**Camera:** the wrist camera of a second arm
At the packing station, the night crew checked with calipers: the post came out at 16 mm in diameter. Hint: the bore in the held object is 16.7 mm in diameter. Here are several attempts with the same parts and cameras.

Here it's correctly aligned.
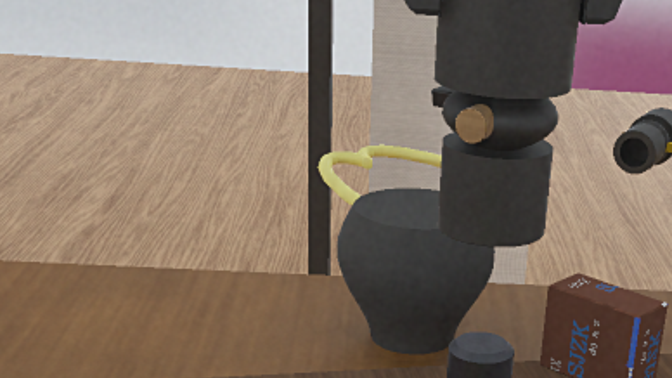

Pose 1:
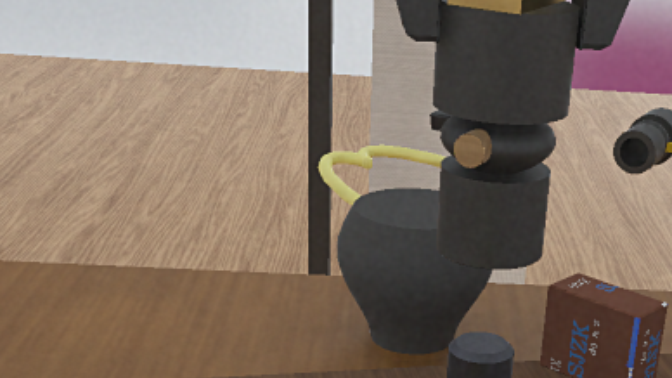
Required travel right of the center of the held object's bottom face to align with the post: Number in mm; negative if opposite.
0.0

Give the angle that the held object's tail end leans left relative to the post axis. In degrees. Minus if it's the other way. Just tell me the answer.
0

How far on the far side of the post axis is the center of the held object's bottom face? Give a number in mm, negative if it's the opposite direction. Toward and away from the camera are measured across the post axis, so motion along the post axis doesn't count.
-0.3

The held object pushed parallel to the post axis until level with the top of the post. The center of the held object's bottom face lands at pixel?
(481, 343)

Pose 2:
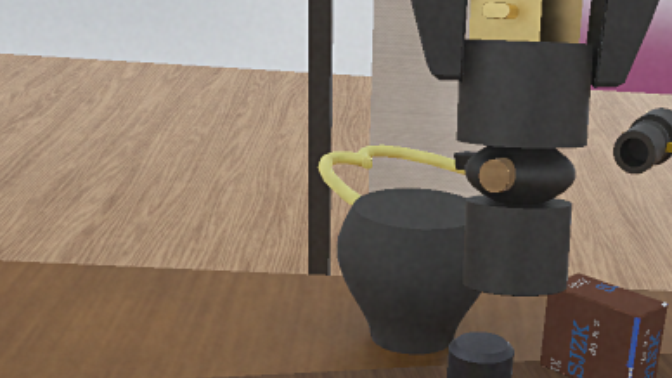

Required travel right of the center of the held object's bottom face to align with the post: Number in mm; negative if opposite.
-6.7

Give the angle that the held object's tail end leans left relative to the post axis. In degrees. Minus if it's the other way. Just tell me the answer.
2

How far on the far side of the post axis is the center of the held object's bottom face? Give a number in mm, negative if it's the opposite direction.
1.1

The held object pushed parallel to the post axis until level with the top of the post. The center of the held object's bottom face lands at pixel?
(509, 342)

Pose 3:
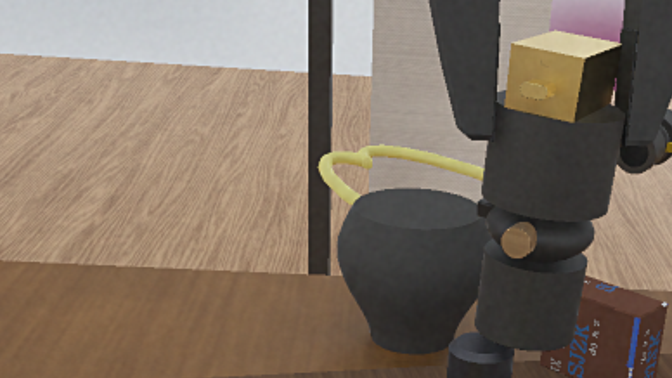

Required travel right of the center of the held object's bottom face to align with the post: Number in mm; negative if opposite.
-10.0

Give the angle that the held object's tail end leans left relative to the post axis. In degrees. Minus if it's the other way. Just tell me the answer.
-3

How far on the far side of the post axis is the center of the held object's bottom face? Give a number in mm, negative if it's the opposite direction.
5.1

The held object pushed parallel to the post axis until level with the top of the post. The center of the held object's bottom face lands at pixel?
(523, 337)

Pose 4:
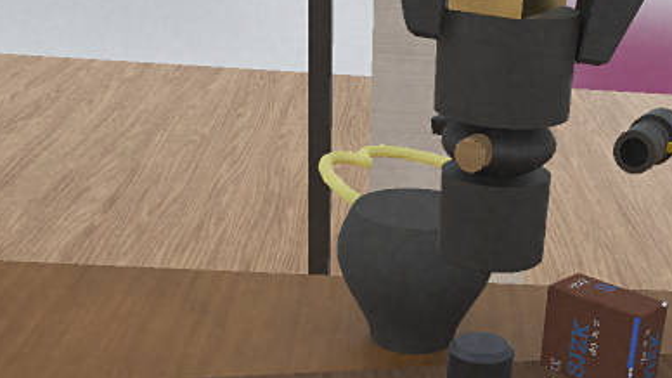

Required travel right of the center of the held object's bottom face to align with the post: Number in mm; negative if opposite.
-0.2

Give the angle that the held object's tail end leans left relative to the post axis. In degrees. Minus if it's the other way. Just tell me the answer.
0

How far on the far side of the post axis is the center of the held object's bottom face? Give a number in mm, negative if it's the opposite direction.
0.1

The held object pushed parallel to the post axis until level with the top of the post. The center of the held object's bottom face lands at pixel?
(482, 342)
